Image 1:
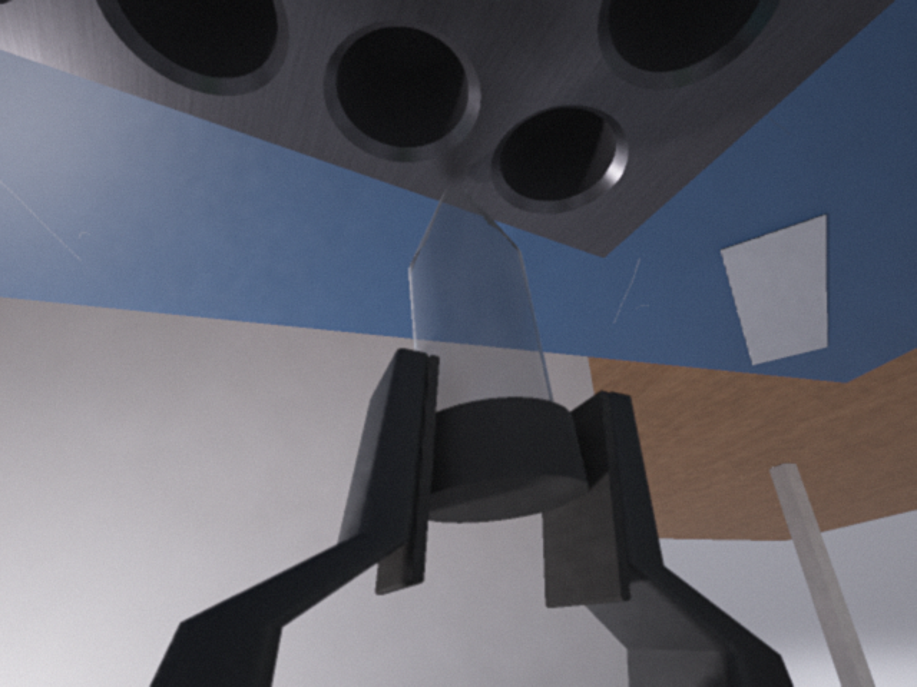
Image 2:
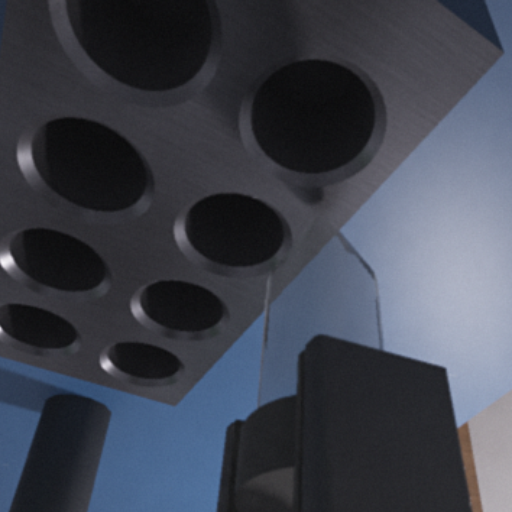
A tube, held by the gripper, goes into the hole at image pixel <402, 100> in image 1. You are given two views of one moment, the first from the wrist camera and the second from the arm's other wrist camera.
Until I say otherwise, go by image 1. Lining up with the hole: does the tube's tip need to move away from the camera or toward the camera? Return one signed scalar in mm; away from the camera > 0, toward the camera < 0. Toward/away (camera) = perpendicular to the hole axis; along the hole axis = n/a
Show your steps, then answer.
Image 1: leading end at [455, 196], hole at [402, 100]
Image 2: leading end at [321, 227], hole at [233, 238]
Let g be the gap along the axis, d the offset away from image 1's camera, and s the offset to the right in image 1
s ≈ 10.0 mm
In image 1 it looks 17.0 mm out along the axis: 0.57 g + 0.82 d - 0.07 s = 17.0
In image 2 it looks -5.3 mm out along the axis: 0.71 g - 0.04 d - 0.71 s = -5.3
Solving: g = 3.6 mm, d = 19.1 mm
=> -19.1
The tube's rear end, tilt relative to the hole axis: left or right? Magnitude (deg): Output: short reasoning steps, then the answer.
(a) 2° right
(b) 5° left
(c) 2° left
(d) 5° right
Leading end at [455, 196]
50 mm back along its center line: [488, 421]
If it were straight, that would be at [463, 423]
The difference has a component of 25.0 px right
At about 6.29 px/mm, that's 25.0 / 6.29 = 4.0 mm
Its rear end leans asin(4.0 / 50) = 5° that way, so its leading end points left
=> d
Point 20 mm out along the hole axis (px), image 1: [399, 179]
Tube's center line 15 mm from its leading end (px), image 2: [321, 275]
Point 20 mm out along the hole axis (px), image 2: [224, 305]
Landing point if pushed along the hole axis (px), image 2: [321, 215]
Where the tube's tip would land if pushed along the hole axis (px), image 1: [455, 183]
